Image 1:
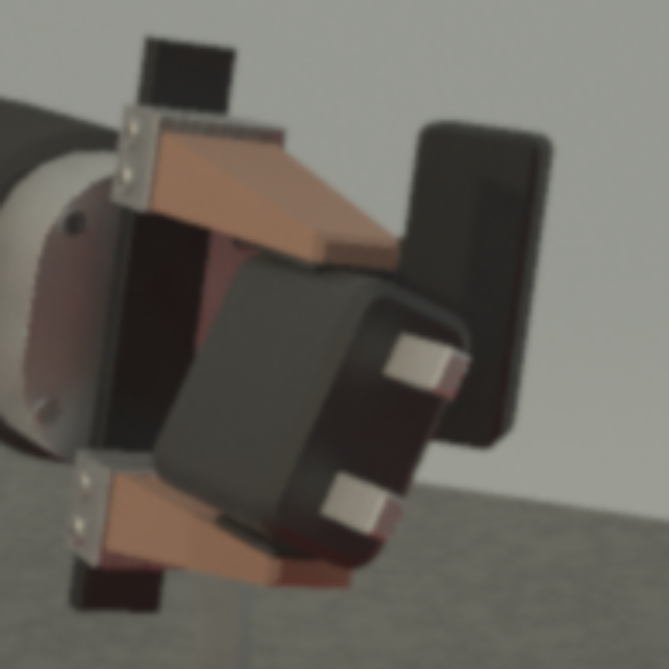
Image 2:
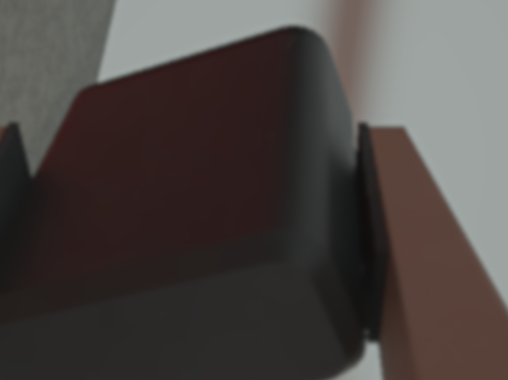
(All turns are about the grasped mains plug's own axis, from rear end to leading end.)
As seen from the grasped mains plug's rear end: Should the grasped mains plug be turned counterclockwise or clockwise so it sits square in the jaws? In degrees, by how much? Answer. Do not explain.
clockwise, 19°

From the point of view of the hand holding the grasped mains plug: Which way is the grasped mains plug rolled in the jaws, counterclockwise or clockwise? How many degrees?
counterclockwise, 19°

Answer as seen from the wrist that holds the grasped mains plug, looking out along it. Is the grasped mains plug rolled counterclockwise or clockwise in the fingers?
counterclockwise

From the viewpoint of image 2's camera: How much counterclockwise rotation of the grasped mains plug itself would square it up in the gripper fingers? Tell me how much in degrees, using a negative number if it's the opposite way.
-19
